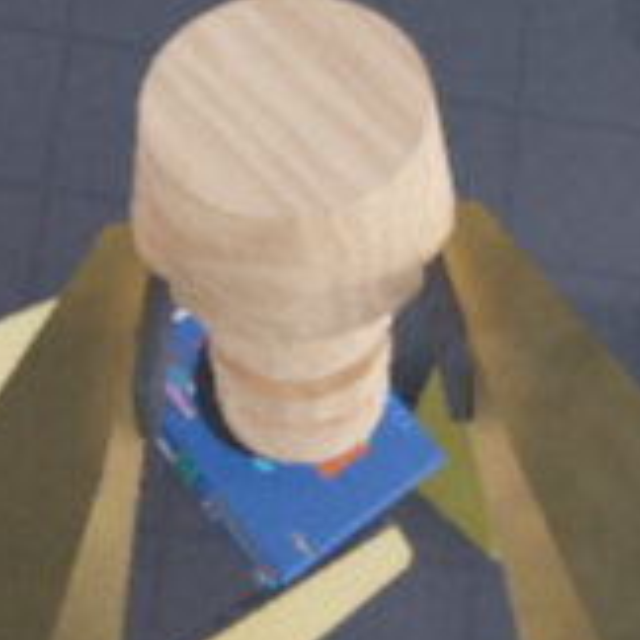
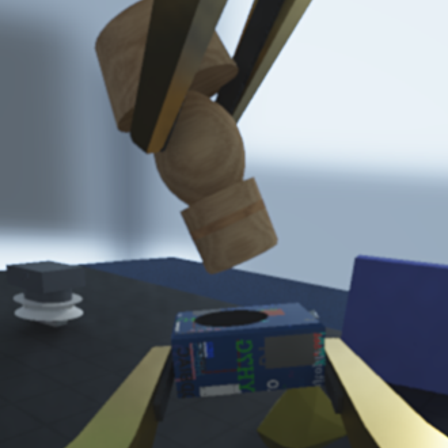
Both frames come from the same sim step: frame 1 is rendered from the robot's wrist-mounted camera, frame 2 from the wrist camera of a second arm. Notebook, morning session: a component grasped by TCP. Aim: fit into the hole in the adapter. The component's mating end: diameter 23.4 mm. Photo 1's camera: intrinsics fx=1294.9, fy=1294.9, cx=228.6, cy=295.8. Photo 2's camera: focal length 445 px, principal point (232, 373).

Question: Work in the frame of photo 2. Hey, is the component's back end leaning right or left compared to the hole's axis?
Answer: Left
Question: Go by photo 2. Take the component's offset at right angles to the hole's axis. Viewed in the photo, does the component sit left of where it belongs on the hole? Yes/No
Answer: No
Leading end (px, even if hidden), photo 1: (302, 389)
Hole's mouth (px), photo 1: (267, 383)
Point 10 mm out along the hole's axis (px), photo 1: (277, 370)
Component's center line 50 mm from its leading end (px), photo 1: (289, 176)
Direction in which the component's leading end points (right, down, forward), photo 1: [0.08, 0.52, 0.85]
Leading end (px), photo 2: (243, 258)
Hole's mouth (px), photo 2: (231, 317)
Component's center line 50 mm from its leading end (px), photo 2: (168, 81)
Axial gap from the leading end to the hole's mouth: 18.0 mm
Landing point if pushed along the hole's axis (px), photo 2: (246, 317)
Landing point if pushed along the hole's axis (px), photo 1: (282, 411)
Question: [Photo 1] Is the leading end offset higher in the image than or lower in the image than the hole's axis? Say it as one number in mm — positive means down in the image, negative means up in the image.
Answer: 4.3
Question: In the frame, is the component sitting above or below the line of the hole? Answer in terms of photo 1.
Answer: Below
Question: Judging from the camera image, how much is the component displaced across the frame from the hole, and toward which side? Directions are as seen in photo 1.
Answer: 2.2 mm toward the right
